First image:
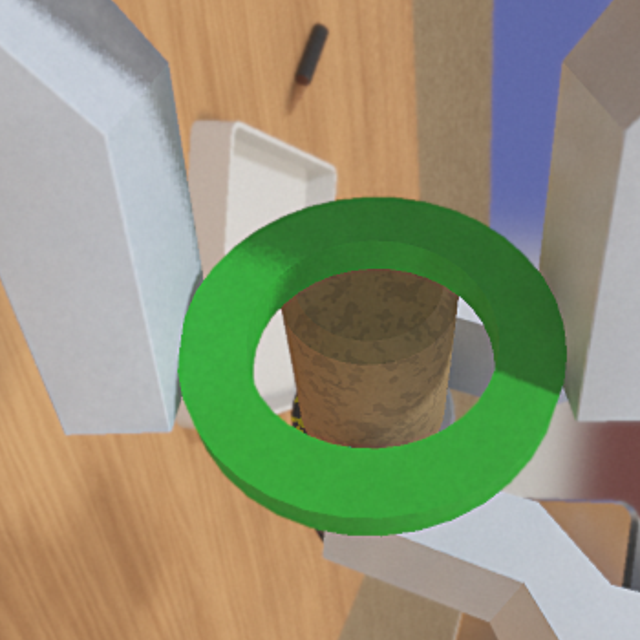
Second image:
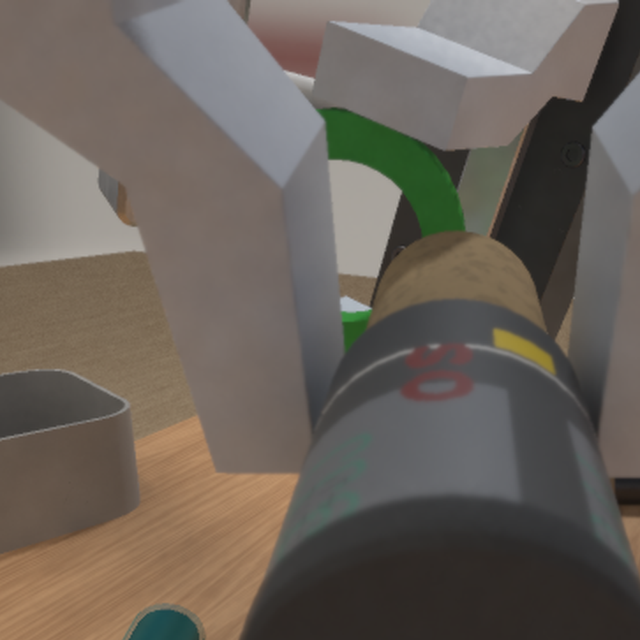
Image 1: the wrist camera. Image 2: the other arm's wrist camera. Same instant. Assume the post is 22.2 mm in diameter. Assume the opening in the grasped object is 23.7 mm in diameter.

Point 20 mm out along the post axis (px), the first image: (365, 151)
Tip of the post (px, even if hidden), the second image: (457, 306)

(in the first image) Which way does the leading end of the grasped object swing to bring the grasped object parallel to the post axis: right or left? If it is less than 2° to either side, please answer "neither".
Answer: neither
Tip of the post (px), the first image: (369, 279)

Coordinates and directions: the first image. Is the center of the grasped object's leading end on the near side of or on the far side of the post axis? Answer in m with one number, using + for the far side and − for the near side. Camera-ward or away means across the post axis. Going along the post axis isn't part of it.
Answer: -0.0179

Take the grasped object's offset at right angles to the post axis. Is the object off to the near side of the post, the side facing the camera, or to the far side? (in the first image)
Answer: near

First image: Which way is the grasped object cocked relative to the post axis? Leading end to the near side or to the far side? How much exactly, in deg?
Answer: 0°

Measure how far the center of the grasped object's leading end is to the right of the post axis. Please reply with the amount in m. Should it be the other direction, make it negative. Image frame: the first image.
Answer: 0.0004
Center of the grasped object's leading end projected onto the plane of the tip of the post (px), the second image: (332, 263)
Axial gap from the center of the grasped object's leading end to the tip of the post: 0.0091 m
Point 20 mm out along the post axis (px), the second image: (457, 263)
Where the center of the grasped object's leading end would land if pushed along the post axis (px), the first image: (375, 407)
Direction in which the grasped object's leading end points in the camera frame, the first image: [0.00, 0.54, 0.84]
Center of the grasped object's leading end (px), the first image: (374, 361)
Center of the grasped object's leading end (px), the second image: (341, 245)
